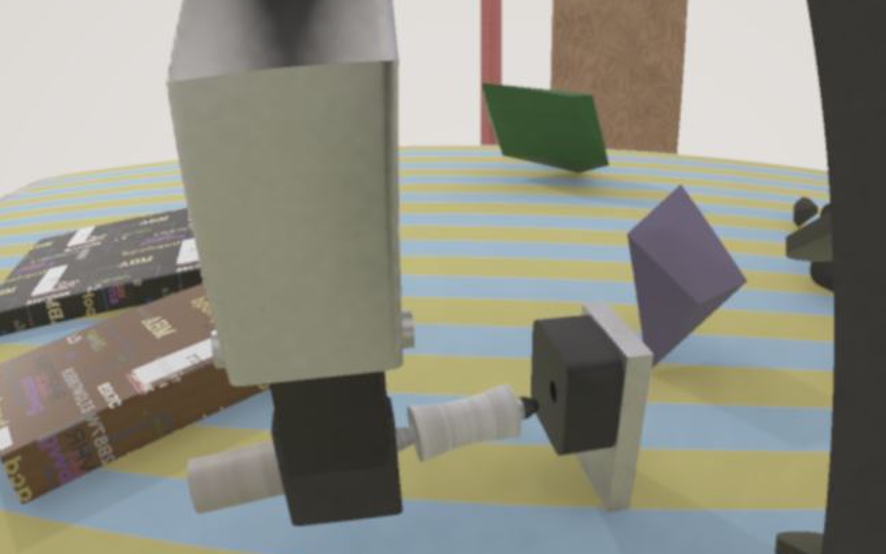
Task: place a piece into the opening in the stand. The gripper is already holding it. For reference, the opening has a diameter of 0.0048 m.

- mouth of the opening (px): (553, 391)
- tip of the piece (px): (536, 404)
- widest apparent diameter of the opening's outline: 23 px
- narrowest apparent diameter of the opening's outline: 7 px
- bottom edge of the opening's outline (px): (554, 403)
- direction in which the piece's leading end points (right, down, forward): [0.93, -0.22, 0.30]
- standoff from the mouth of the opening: 4.2 mm
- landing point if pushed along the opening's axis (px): (556, 401)
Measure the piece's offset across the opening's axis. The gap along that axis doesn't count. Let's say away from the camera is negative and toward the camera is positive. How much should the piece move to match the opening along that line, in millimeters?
-1.5 mm
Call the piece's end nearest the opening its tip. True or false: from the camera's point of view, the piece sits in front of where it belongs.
True
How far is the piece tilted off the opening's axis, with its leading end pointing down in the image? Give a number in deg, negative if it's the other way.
-5.9
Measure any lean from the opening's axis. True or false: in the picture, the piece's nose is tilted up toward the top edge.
True
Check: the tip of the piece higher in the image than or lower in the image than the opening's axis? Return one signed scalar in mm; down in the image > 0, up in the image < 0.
+2.1
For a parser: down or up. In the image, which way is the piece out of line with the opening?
down
